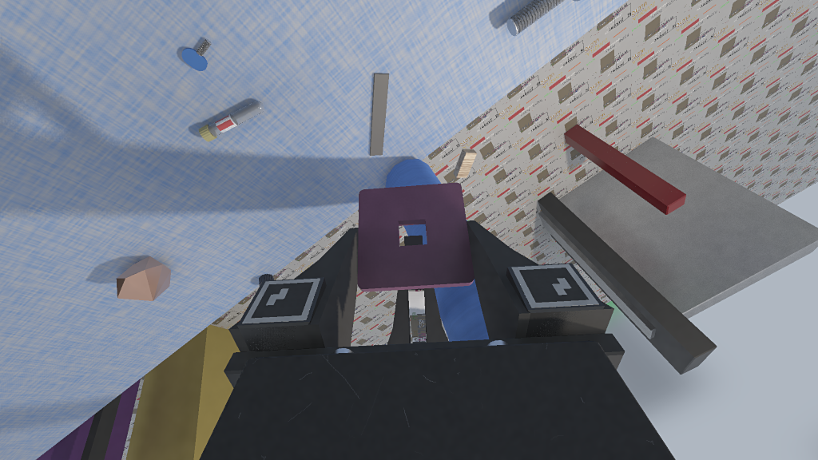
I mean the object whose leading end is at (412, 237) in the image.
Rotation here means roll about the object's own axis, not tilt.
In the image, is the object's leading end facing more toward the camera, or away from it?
away
